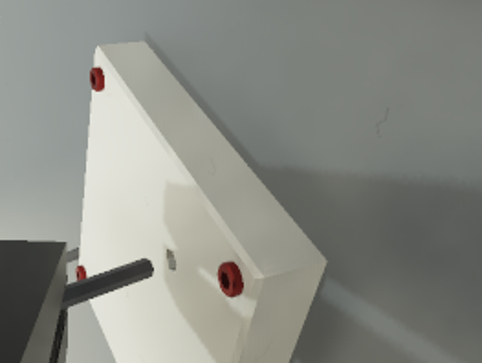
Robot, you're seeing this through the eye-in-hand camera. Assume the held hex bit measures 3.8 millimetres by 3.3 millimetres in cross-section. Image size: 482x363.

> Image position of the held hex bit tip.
[149, 266]
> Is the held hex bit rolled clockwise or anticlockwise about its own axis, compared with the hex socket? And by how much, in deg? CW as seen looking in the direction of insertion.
Unclear from this view: somewhere between 24 degrees clockwise and 18 degrees anticlockwise. I'd look again from closer, or from another side.
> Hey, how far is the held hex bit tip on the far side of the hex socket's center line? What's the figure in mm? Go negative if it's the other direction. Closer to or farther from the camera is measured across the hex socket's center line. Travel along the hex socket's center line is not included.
-0.1
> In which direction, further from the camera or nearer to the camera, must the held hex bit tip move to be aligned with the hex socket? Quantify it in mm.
Further, 0.1 mm
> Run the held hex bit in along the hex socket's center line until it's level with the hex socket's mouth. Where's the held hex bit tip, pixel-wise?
[171, 261]
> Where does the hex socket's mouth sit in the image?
[170, 260]
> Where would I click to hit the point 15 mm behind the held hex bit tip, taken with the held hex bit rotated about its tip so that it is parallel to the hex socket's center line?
[72, 285]
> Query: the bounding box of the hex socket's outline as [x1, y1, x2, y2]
[166, 250, 175, 271]
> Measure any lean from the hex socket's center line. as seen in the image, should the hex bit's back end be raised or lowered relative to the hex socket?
it should be raised.
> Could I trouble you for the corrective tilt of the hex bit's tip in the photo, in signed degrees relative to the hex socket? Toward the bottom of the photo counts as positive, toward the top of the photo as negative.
+6°
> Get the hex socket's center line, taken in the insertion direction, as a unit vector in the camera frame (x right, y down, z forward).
[0.90, -0.14, 0.41]
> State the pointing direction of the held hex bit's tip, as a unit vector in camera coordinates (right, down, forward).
[0.84, -0.21, 0.50]
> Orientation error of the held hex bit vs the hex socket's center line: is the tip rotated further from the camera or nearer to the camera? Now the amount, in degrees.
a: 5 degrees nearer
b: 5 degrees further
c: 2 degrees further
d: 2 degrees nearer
b
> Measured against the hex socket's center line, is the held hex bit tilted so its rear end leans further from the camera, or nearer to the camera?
Nearer
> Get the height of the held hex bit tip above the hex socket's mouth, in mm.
4.5 mm
